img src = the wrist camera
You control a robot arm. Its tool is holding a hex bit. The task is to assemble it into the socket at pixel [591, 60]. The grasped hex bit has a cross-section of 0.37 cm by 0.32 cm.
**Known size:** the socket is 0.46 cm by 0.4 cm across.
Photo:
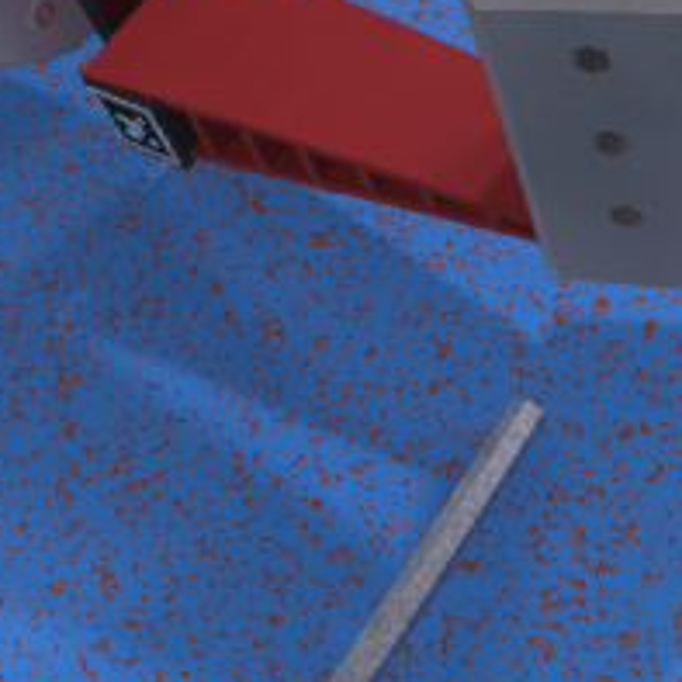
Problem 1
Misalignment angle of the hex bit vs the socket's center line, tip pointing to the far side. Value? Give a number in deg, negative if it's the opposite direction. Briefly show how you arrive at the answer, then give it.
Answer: If it were straight, the hex bit would be seen about 63° from end-on
It's seen about 69° from end-on
Its tail end leans 69 - 63 = 6° to the far side, so its tip points to the near side
Answer: -6
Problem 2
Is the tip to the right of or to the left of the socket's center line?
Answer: right
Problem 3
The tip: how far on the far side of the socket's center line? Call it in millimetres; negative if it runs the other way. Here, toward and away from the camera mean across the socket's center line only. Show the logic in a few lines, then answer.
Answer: Tip at x=532, y=407, socket at x=591, y=60
Gap along the axis ≈ 38.7 mm
Pushed straight in, it lands at x=602, y=92
Its miss has a component of 29.0 px to the far side
Scale that way ≈ 6.0 px/mm
Offset = 29.0 / 6.0 = 4.8 mm
Answer: 4.8
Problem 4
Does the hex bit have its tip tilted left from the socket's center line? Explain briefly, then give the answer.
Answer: Tip at x=532, y=407
20 mm back along its center line: x=419, y=583
If it were straight, that would be at x=483, y=604
The difference has a component of 67.5 px left
At about 11.15 px/mm, that's 67.5 / 11.15 = 6.1 mm
Its tail end leans asin(6.1 / 20) = 18° that way, so its tip points right
Answer: no
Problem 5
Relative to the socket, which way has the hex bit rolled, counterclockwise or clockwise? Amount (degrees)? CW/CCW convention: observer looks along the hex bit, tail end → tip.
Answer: Hard to tell from this view: somewhere between 15° clockwise and 20° counterclockwise. I'd look again from closer, or from another side.
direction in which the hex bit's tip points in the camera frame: [0.56, -0.80, 0.22]
